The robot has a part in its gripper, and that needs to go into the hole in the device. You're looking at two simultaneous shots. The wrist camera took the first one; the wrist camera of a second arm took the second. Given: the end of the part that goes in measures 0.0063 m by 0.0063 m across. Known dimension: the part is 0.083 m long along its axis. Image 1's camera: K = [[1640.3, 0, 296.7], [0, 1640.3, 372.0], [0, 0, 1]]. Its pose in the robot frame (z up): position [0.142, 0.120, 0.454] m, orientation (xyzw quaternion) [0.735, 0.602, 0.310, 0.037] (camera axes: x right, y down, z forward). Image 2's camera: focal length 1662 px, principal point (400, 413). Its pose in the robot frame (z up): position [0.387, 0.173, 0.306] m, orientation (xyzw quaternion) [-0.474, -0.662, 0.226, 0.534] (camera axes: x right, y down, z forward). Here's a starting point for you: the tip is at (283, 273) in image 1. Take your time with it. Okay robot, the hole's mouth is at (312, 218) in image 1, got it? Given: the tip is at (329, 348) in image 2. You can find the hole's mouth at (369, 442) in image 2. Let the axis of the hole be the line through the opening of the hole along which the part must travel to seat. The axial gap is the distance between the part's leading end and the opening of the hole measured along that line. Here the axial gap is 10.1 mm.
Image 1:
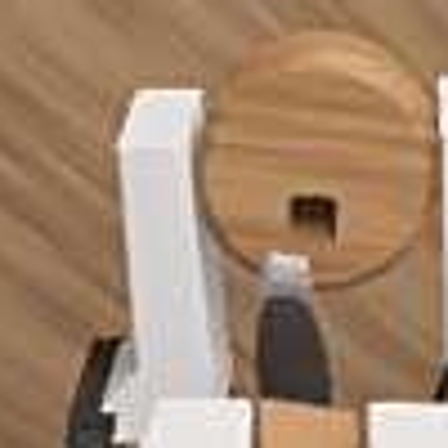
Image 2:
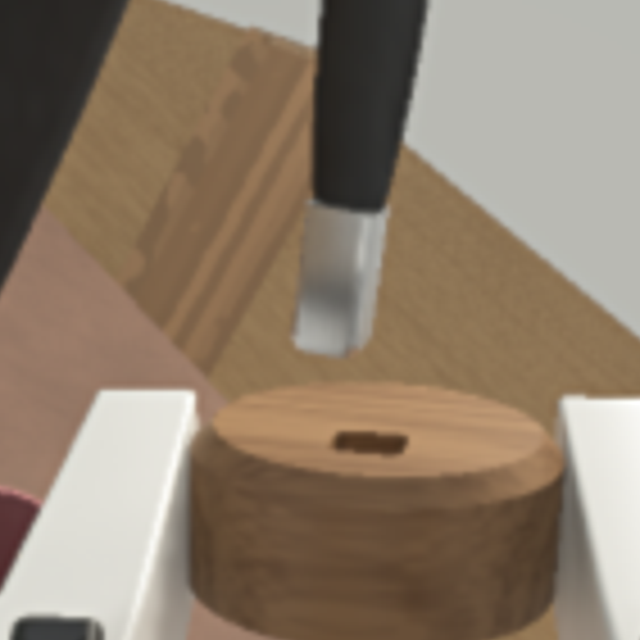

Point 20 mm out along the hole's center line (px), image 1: (306, 264)
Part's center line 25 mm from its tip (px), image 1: (289, 339)
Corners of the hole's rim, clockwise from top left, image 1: (290, 192), (339, 197), (334, 243), (286, 239)
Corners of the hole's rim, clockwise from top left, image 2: (338, 429), (411, 435), (401, 456), (325, 450)
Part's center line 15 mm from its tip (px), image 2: (350, 184)
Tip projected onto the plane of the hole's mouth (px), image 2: (325, 455)
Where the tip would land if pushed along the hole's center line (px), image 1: (287, 249)
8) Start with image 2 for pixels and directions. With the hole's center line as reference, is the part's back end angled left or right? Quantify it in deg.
5° right
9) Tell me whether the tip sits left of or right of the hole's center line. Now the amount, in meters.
0.0040 m left
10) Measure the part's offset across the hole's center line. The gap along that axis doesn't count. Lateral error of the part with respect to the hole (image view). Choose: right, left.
Left
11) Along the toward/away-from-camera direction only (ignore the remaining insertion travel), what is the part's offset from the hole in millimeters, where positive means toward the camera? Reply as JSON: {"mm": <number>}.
{"mm": 4.7}
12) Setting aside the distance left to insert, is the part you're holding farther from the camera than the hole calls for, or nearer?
Nearer
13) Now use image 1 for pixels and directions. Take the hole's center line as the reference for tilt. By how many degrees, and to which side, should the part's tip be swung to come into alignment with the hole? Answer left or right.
5 degrees, right
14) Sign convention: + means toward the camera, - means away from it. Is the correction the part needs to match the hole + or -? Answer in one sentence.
The correction is +.
